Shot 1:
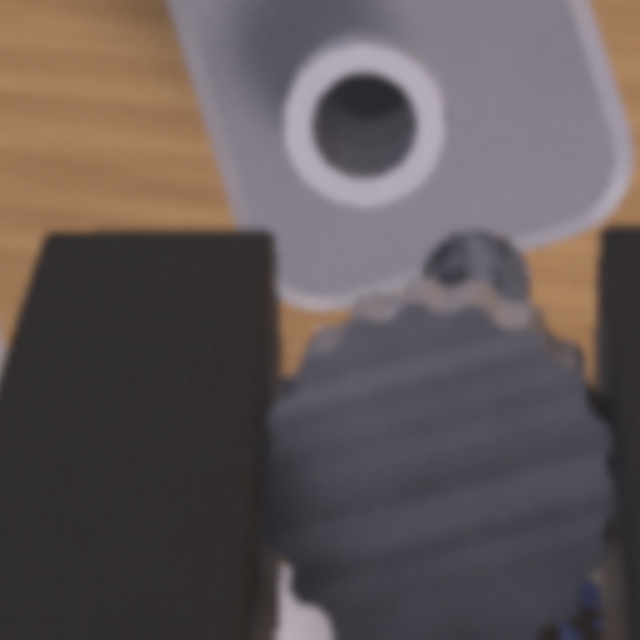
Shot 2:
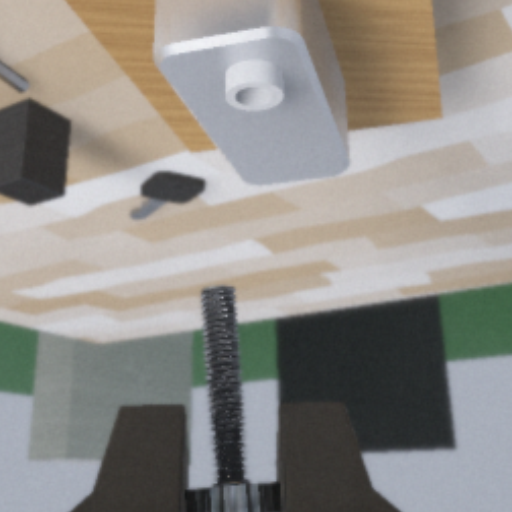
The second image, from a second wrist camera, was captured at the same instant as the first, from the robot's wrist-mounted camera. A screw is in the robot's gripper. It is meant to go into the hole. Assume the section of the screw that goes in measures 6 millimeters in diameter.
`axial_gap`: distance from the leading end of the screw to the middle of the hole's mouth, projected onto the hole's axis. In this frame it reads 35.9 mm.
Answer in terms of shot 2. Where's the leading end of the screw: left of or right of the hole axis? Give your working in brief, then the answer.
Tip at [217, 289], hole at [254, 96]
Gap along the axis ≈ 35.9 mm
Pushed straight in, it lands at [217, 94]
Its miss has a component of 36.9 px left
Scale that way ≈ 5.55 px/mm
Offset = 36.9 / 5.55 = 6.6 mm
Answer: Left
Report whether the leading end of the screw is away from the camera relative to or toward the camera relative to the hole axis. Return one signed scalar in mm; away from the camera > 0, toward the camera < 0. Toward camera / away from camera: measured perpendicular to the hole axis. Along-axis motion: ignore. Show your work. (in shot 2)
Tip at [217, 289], hole at [254, 96]
Gap along the axis ≈ 35.9 mm
Pushed straight in, it lands at [217, 94]
Its miss has a component of 3.1 px toward the camera
Scale that way ≈ 2.75 px/mm
Offset = 3.1 / 2.75 = 1.1 mm
Answer: -1.1
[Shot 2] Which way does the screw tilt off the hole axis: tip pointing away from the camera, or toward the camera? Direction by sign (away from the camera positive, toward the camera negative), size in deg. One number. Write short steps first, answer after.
If it were straight, the screw would be seen about 75° from end-on
It's seen about 76° from end-on
Its back end leans 76 - 75 = 1° away from the camera, so its tip points toward the camera
Answer: -1
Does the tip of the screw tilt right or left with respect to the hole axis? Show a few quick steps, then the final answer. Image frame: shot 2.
Tip at [217, 289]
30 mm back along its center line: [232, 489]
If it were straight, that would be at [217, 489]
The difference has a component of 13.9 px right
At about 6.84 px/mm, that's 13.9 / 6.84 = 2.0 mm
Its back end leans asin(2.0 / 30) = 4° that way, so its tip points left
Answer: Left
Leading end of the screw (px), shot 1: [477, 284]
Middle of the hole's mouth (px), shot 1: [364, 125]
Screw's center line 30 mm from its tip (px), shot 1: [442, 458]
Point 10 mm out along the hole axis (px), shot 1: [360, 158]
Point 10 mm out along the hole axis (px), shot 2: [255, 146]
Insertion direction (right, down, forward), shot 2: [-0.01, -0.92, 0.39]
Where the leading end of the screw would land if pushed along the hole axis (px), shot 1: [465, 140]
